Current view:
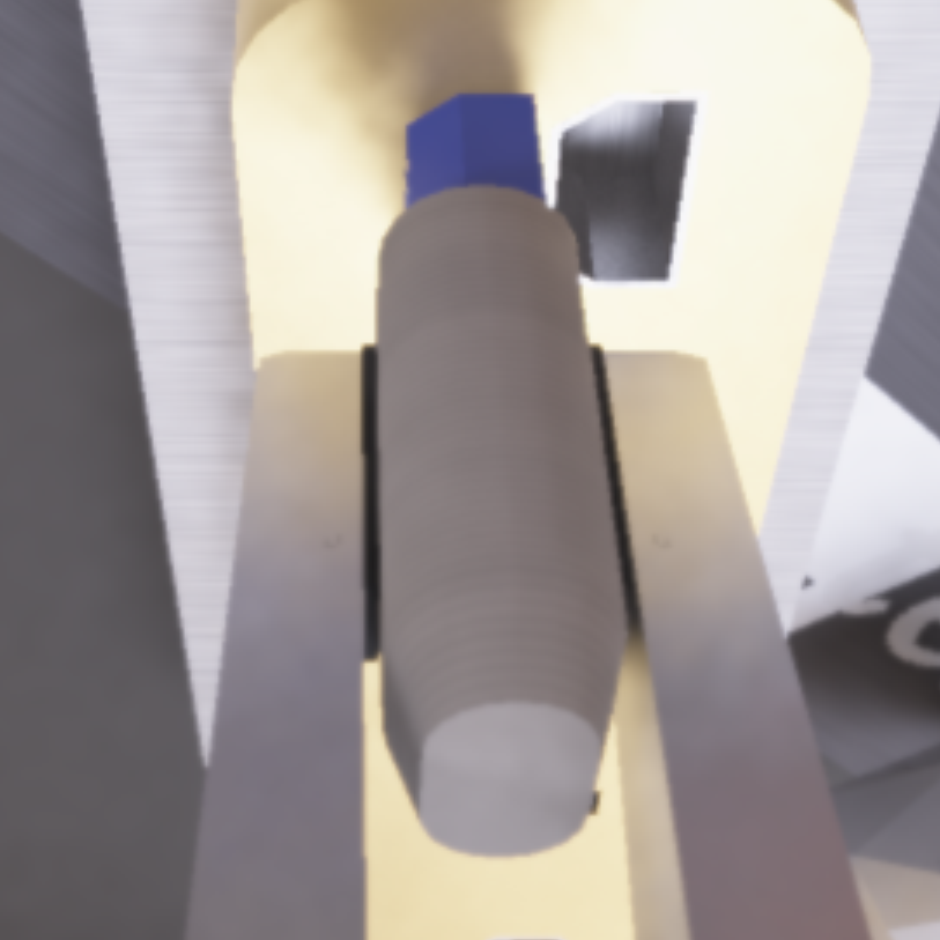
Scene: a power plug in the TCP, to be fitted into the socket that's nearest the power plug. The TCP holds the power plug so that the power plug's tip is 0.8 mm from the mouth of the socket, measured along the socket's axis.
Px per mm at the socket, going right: 15.2
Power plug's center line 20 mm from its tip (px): (481, 415)
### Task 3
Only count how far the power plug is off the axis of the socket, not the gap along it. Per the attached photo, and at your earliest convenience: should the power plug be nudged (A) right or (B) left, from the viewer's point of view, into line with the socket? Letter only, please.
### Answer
A
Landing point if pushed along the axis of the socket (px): (464, 183)
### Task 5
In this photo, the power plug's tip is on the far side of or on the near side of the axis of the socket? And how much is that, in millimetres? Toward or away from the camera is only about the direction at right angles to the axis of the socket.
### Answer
2.7 mm to the near side
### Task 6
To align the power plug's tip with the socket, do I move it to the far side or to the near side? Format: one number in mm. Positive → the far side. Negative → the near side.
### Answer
2.7
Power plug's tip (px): (465, 192)
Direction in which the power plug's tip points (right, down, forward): [0.00, -0.71, 0.71]
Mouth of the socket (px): (618, 195)
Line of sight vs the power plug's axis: 40.6°
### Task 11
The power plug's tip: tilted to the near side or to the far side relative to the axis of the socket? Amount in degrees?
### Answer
4.6° to the far side
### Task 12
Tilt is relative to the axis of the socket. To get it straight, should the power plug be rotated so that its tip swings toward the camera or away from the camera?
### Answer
Toward the camera
